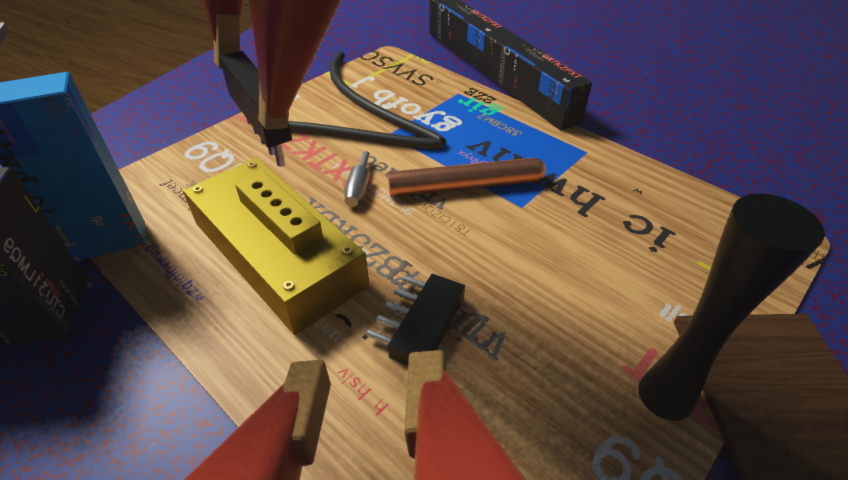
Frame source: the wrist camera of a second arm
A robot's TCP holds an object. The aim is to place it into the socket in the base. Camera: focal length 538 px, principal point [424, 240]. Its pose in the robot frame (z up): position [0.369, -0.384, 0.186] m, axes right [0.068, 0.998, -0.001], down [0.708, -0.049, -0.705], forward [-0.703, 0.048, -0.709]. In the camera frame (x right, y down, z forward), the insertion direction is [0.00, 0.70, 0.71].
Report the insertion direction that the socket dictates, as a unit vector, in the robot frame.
[0.00, 0.00, -1.00]
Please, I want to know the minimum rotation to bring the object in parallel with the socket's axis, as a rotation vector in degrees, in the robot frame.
[1, -1, 0]
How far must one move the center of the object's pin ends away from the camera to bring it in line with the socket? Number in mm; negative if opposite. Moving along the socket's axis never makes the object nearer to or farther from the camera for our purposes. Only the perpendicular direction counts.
5.3
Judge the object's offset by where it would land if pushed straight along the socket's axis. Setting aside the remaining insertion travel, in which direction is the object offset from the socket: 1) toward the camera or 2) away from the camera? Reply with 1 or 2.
1
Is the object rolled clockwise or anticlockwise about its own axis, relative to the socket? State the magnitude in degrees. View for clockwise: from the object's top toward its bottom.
clockwise, 10°
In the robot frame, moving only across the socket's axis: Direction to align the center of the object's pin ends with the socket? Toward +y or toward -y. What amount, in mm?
-y, 3.2 mm
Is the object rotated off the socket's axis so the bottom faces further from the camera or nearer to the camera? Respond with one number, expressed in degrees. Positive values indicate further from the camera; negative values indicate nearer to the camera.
1
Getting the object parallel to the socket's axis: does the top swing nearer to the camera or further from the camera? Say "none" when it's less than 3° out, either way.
none
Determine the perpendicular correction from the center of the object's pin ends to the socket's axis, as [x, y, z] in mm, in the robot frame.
[-4.6, -3.2, 0.0]
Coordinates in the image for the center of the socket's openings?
[276, 202]
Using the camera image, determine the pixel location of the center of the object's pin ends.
[265, 142]
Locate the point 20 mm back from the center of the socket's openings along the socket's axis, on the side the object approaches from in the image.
[266, 165]
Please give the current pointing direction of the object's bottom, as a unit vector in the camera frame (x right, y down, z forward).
[-0.01, 0.70, 0.72]
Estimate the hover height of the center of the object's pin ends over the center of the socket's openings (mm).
34.4 mm
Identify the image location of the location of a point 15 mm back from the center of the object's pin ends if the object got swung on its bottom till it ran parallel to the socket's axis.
[256, 107]
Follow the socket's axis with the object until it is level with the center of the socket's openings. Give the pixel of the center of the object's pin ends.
[282, 209]
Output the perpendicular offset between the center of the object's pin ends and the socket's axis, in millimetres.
5.6 mm
